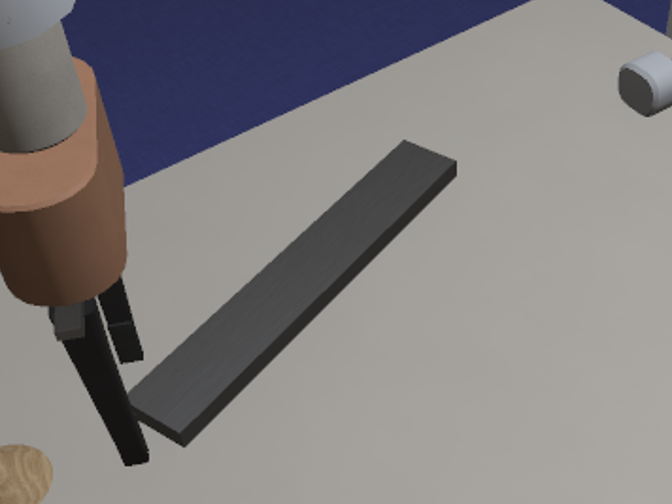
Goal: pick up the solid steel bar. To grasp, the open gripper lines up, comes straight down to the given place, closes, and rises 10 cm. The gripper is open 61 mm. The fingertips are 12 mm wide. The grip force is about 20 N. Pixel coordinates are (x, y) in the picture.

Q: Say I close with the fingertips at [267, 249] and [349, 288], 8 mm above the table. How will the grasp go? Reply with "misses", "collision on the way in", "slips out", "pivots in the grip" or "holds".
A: holds
